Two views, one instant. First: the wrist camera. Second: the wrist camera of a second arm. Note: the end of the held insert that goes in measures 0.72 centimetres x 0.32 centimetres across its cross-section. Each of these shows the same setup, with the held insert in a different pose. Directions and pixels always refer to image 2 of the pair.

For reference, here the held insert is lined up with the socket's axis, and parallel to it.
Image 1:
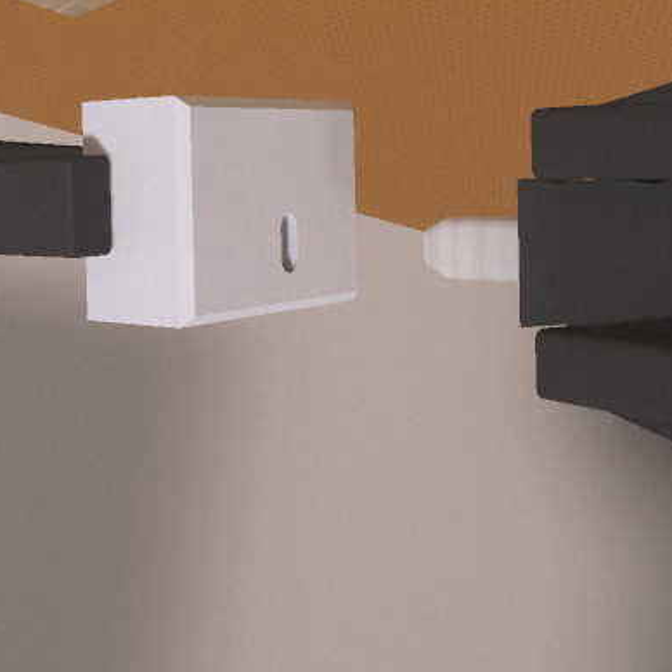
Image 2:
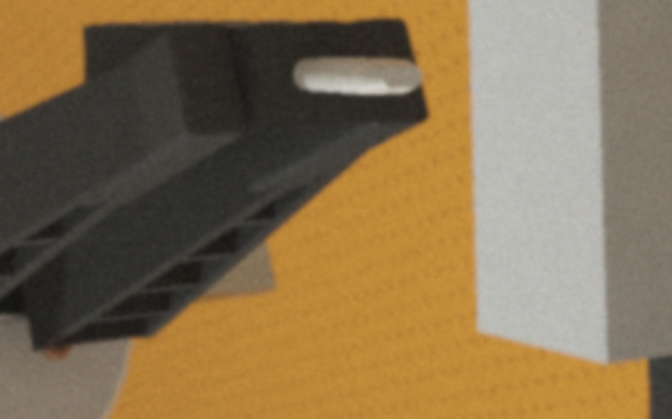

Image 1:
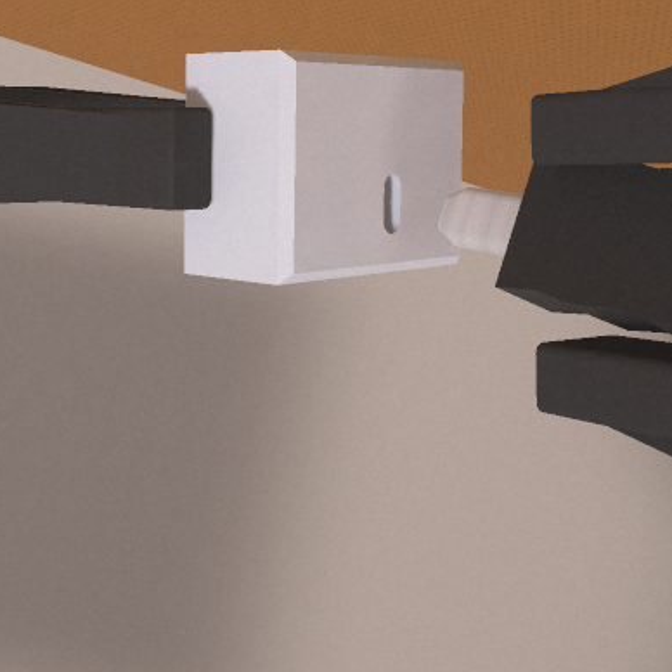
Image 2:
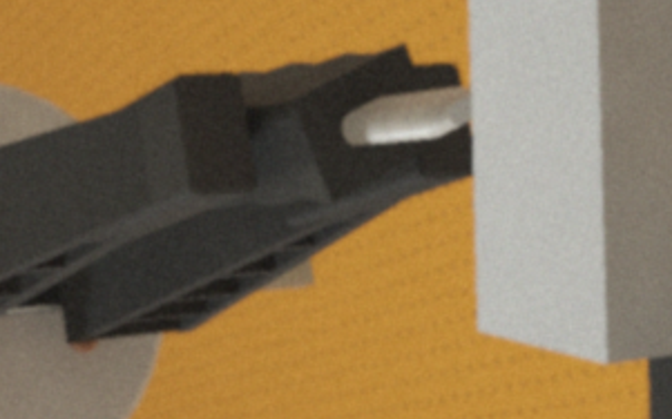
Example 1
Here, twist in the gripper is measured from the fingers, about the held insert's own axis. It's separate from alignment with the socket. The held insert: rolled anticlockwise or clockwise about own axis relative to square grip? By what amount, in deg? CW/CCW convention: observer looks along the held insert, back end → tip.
20 deg clockwise
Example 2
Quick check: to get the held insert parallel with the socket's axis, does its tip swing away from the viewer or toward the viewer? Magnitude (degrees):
4 deg toward
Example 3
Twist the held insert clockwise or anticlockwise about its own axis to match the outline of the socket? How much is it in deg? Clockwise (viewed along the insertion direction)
19 deg anticlockwise
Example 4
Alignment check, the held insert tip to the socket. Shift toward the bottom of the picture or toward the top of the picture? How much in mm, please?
3 mm up

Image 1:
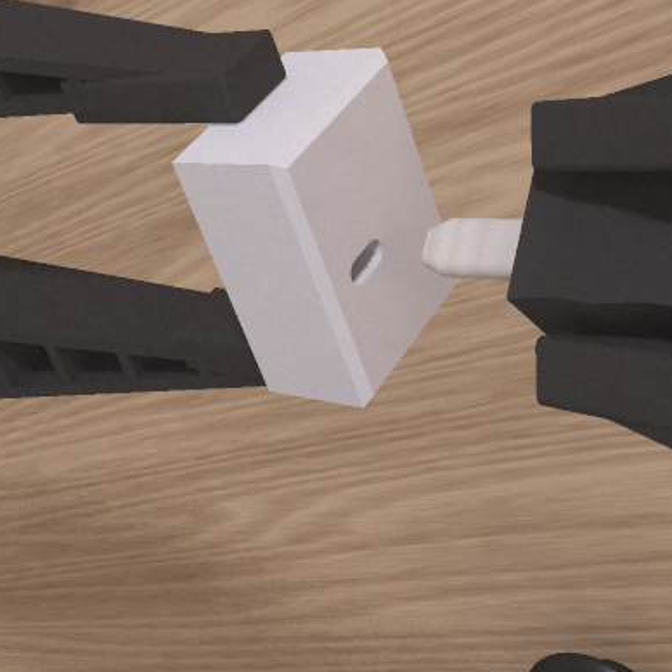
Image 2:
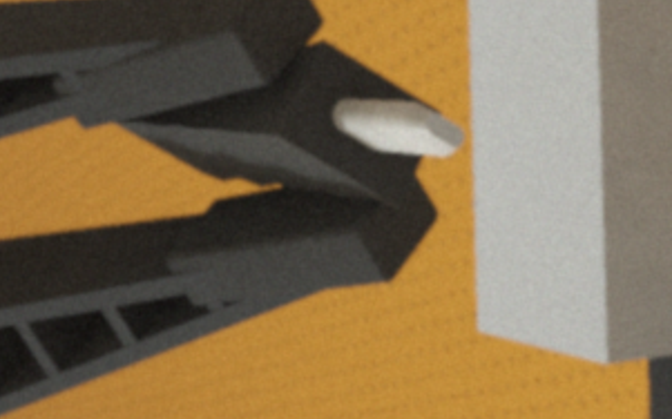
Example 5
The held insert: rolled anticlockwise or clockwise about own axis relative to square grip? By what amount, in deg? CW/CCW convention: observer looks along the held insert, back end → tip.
27 deg clockwise
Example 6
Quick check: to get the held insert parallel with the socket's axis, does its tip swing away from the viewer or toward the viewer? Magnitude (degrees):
2 deg away
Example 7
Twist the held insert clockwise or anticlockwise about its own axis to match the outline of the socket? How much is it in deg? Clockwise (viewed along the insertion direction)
30 deg clockwise
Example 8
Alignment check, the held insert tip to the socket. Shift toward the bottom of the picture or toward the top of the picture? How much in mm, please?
5 mm up

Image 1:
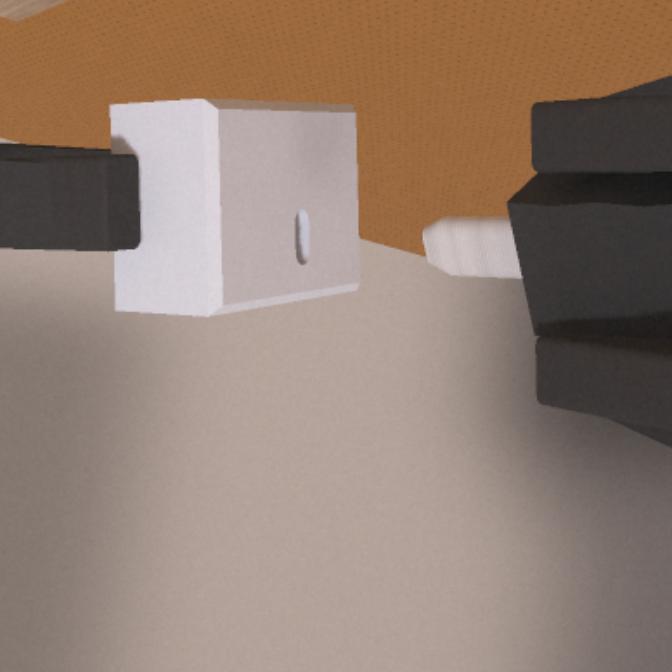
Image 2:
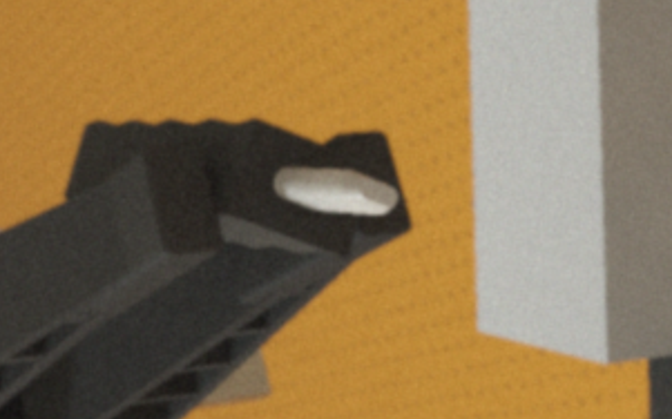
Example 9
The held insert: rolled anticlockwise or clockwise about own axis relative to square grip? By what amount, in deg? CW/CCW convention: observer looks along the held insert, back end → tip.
22 deg anticlockwise
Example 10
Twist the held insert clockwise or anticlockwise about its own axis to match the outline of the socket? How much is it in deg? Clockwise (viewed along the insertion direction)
22 deg clockwise
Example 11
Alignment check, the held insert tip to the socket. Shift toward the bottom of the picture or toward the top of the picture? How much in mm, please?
12 mm up
